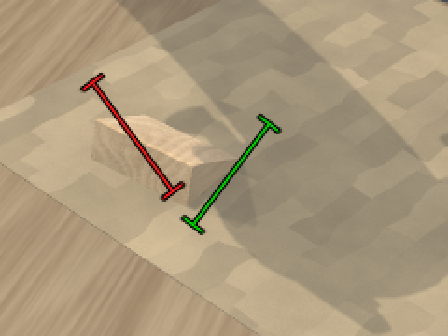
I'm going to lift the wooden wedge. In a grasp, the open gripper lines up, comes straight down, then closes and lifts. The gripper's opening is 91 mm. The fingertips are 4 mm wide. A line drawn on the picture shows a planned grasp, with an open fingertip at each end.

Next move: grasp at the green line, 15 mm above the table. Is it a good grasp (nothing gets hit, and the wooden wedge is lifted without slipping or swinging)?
No
